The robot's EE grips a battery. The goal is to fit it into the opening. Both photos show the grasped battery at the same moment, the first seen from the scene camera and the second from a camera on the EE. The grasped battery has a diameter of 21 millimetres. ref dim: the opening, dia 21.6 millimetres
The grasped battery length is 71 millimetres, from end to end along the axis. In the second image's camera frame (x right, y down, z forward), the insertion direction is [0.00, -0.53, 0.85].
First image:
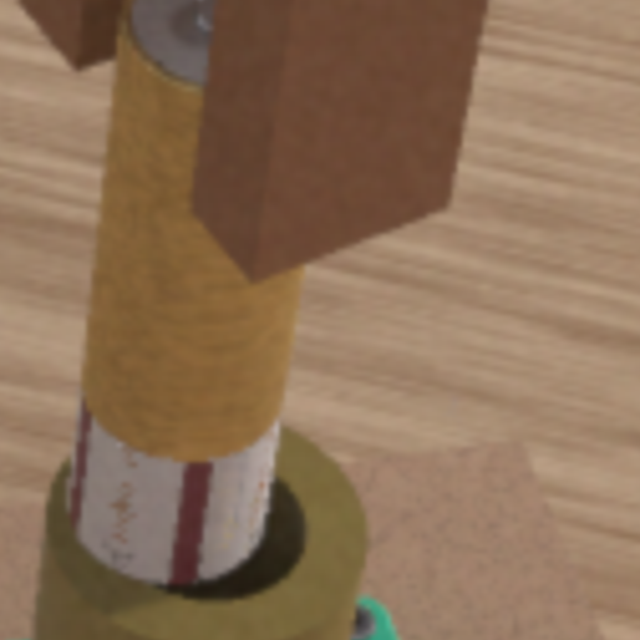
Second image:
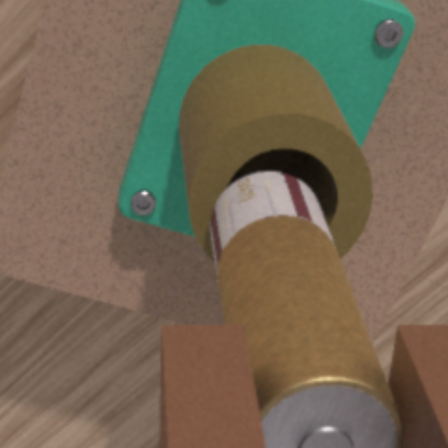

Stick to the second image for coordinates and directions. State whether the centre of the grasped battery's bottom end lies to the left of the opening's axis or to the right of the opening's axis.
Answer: Left
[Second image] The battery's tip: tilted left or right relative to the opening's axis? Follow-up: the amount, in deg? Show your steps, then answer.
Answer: Tip at (265, 223)
50 mm back along its center line: (303, 364)
If it were straight, that would be at (303, 364)
The difference has a component of 0.0 px left
At about 6.81 px/mm, that's 0.0 / 6.81 = 0.0 mm
Its tail end leans asin(0.0 / 50) = 0° that way
So: 0 degrees
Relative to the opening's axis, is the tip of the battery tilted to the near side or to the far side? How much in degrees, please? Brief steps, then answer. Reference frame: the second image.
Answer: If it were straight, the battery would be seen about 26° from end-on
It's seen about 26° from end-on
Its tail end leans 26 - 26 = 0°
So: 0 degrees
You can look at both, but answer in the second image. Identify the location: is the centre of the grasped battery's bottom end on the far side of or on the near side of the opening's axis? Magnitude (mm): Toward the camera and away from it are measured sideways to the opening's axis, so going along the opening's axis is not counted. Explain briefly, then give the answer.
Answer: The second image: tip at (265, 223), opening at (280, 202)
The first image: tip at (165, 510), opening at (206, 524)
Let g be the gap along the axis, d the offset away from the second image's camera, and s the offset to the right in the second image
s ≈ -3.8 mm
In the second image it looks 2.8 mm out along the axis: 0.42 g + 0.91 d + 0.02 s = 2.8
In the first image it looks 0.8 mm out along the axis: 0.66 g - 0.63 d - 0.41 s = 0.8
Solving: g = 1.3 mm, d = 2.6 mm
So: 2.6 mm to the far side
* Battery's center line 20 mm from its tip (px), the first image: (182, 382)
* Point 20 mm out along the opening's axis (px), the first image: (225, 397)
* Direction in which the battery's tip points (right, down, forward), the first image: [-0.05, 0.67, 0.74]
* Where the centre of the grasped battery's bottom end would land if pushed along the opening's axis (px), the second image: (264, 220)
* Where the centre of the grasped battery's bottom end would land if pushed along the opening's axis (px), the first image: (164, 518)
